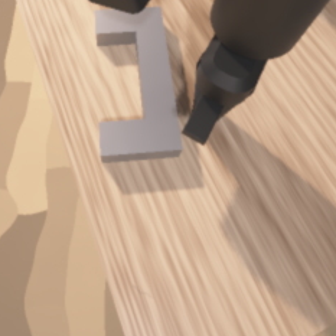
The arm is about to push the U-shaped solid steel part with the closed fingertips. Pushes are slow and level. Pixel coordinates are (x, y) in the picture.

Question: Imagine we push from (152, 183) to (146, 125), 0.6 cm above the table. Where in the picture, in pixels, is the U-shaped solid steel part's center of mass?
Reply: (141, 77)

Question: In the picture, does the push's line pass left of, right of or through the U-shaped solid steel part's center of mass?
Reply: Through it

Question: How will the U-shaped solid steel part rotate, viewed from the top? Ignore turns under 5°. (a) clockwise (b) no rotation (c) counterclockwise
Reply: b
